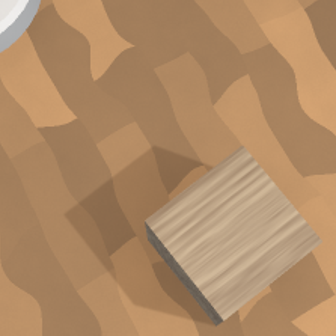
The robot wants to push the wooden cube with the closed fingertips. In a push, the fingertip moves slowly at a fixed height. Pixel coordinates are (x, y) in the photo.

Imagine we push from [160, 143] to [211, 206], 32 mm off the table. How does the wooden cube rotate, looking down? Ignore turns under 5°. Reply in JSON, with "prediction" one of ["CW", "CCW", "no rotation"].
{"prediction": "no rotation"}
